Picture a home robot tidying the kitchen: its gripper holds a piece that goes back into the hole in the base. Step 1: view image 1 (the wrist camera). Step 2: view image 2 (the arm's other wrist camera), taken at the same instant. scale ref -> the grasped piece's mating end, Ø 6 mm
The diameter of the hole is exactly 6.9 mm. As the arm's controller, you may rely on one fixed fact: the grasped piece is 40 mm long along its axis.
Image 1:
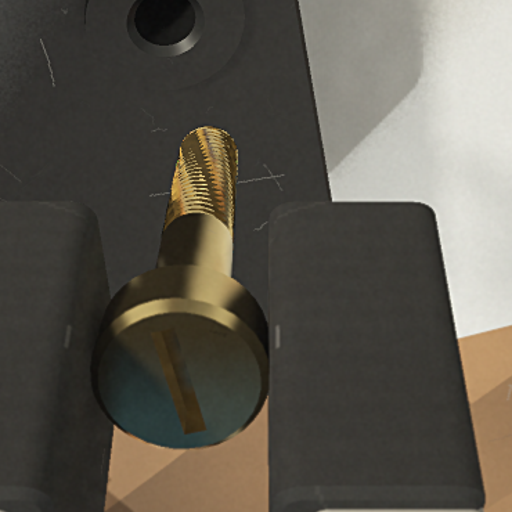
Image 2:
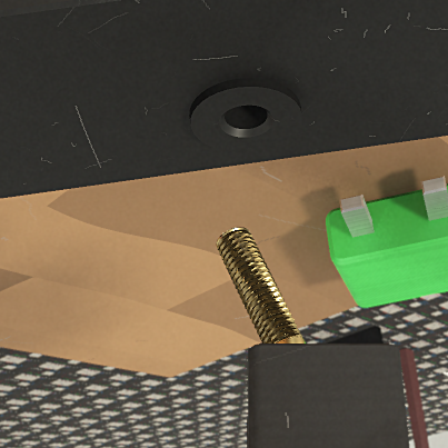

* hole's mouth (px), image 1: (165, 23)
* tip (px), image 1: (208, 152)
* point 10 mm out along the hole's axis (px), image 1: (175, 70)
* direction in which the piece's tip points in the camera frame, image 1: [0.00, -0.40, 0.92]
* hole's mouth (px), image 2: (246, 121)
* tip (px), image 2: (233, 238)
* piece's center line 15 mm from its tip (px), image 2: (270, 316)
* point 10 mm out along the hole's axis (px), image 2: (253, 177)
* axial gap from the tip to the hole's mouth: 19.2 mm
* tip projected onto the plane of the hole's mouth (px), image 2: (220, 130)
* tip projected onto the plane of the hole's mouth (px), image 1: (187, 53)
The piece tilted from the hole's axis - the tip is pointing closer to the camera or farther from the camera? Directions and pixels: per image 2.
farther
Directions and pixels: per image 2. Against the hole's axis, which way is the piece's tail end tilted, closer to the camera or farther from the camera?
closer
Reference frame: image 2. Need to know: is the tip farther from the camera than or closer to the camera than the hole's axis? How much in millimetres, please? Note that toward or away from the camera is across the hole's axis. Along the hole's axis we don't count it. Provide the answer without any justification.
1.9 mm farther
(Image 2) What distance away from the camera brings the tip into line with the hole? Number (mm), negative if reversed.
-1.9
